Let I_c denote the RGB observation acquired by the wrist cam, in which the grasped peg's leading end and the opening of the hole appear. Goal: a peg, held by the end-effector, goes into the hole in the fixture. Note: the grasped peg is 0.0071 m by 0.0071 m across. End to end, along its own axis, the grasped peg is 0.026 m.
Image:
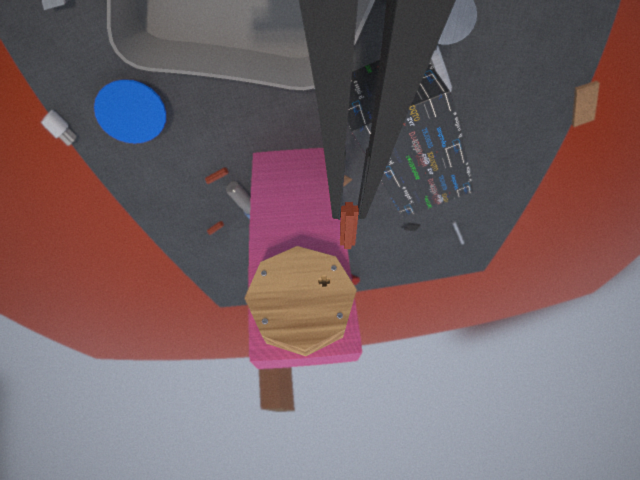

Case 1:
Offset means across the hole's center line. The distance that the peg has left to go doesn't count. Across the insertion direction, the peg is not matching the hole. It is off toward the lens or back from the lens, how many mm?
Toward the lens, 9.2 mm.

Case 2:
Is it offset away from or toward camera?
Toward

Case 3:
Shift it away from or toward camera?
Away

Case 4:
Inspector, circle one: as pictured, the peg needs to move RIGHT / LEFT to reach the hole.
Left

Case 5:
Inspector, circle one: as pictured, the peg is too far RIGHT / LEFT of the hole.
Right

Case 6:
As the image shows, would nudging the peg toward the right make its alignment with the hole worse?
Yes

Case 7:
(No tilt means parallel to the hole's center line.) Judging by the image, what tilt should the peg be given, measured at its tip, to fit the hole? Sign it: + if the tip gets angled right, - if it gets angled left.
-2°
